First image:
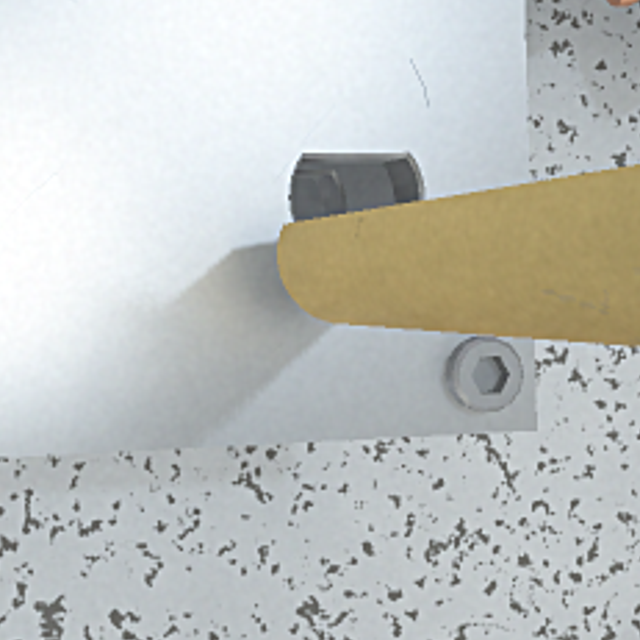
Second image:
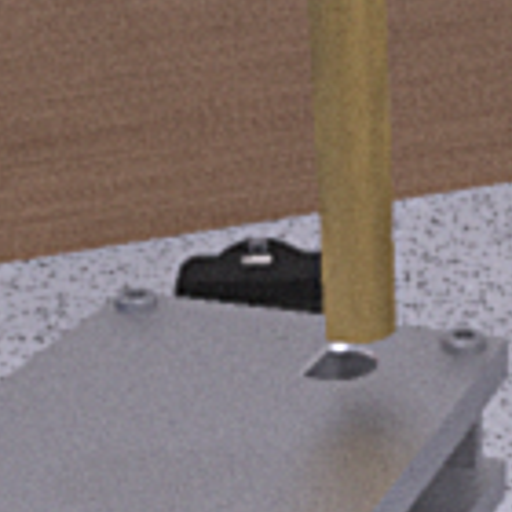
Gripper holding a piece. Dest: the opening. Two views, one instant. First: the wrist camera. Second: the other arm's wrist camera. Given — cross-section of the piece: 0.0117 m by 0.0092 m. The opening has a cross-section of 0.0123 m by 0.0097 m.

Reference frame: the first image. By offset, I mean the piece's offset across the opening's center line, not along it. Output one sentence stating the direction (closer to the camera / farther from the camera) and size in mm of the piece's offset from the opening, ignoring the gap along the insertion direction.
The piece is 4.7 mm closer to the camera.
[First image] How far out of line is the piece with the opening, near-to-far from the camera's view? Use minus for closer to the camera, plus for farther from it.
-4.7 mm
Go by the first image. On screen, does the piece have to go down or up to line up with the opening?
Up
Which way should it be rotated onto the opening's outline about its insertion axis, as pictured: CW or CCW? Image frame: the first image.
CW
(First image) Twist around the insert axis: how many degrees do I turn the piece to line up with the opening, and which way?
8°, clockwise
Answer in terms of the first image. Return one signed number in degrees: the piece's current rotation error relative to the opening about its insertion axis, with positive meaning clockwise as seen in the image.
-8
